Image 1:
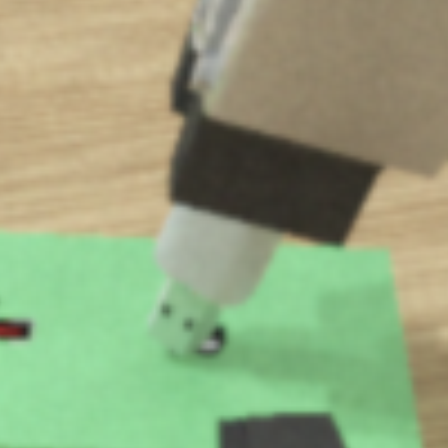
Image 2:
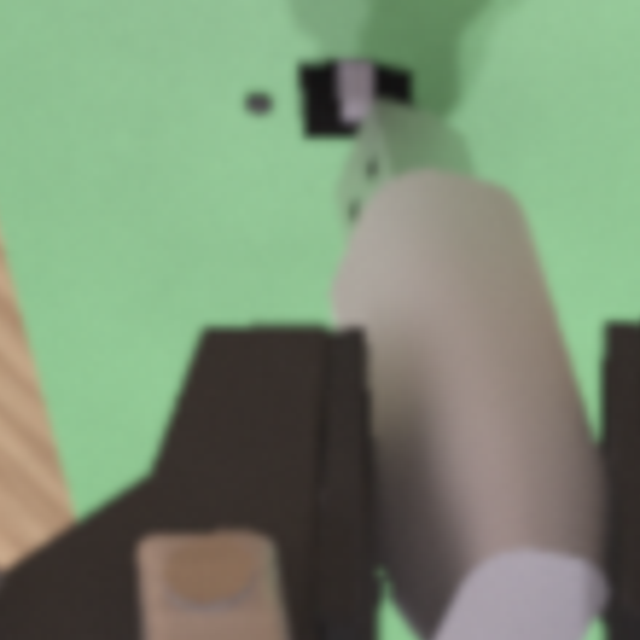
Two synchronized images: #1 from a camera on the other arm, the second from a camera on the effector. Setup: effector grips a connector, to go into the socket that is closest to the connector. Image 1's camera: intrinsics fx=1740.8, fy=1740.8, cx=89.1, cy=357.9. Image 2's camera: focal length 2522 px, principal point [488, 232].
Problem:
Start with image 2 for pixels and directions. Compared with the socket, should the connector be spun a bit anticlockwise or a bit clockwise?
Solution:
anticlockwise
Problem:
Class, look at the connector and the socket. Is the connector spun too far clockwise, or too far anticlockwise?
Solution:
clockwise
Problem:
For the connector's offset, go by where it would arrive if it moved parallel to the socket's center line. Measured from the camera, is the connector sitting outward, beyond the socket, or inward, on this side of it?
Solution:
Outward
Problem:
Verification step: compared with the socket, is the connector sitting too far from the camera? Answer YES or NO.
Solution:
YES
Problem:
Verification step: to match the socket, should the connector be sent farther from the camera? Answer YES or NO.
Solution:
NO
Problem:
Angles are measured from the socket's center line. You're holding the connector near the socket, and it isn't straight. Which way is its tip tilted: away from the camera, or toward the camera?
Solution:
away
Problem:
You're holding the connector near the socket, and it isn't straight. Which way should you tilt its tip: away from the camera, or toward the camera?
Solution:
toward
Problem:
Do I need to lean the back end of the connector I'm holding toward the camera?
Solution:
No.
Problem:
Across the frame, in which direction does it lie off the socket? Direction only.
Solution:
right
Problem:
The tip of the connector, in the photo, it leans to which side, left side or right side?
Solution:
left
